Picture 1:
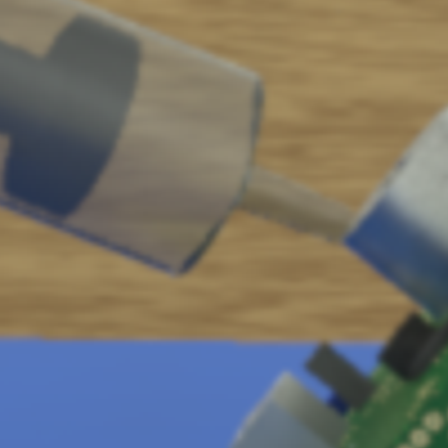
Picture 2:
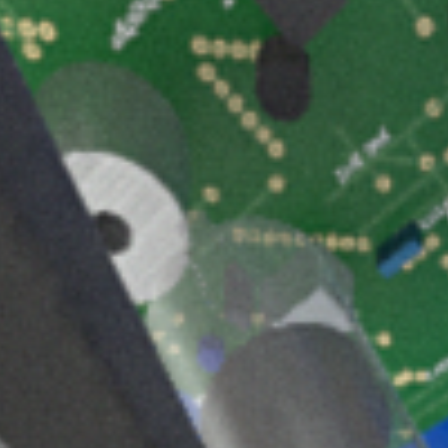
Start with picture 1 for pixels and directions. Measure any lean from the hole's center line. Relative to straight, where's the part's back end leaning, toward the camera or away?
It's leaning toward the camera.
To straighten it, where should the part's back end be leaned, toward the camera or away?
It should be leaned away from the camera.
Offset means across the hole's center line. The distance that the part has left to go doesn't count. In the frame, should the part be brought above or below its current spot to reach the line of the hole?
Above
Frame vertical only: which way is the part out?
Toward the bottom
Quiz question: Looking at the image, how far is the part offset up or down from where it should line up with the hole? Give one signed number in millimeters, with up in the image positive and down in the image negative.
-8 mm
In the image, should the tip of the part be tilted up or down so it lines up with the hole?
down
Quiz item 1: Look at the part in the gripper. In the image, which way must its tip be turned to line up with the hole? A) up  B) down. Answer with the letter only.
B
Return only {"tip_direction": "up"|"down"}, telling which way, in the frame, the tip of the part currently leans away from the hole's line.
{"tip_direction": "up"}
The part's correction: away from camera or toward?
Away from the camera.
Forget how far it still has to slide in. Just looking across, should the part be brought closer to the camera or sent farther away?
farther away
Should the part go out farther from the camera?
Yes
